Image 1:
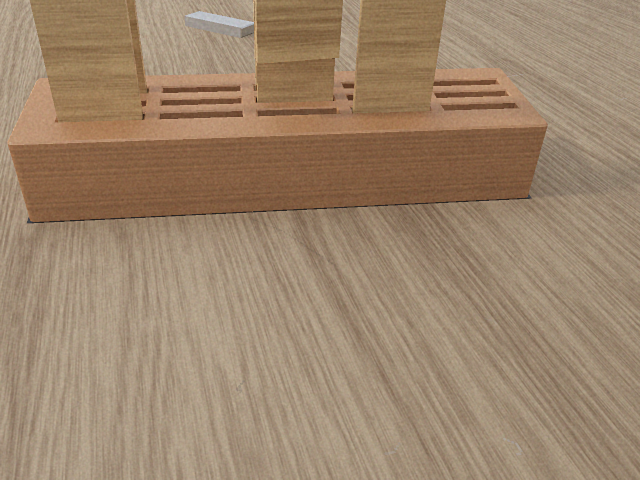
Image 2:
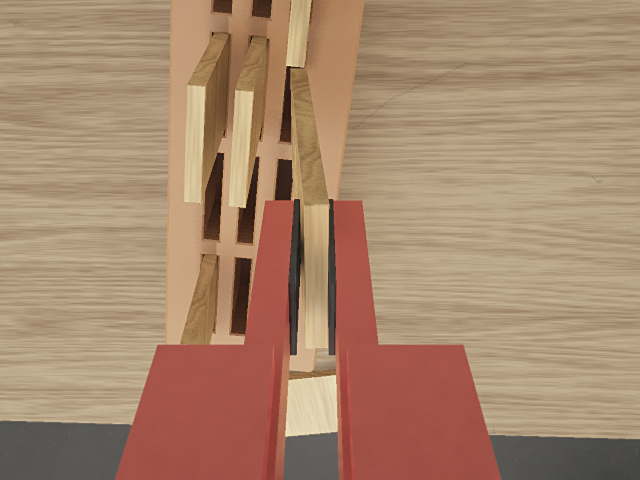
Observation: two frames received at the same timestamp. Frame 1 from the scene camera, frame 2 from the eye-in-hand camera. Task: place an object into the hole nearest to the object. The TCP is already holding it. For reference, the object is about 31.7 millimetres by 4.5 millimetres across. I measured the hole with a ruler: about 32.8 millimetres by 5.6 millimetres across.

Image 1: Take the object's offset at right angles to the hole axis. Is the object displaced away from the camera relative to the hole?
No
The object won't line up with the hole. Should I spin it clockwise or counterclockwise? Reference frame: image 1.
Spin it 6° clockwise.
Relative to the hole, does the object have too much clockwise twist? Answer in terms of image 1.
No.
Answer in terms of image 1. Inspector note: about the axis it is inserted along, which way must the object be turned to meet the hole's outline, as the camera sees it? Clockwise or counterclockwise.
clockwise
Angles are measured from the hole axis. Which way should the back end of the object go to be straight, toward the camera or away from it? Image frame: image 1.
Away from the camera, by 4°.
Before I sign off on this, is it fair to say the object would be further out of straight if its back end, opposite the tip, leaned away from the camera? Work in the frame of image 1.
No
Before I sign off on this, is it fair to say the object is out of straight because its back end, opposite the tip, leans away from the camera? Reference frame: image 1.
No
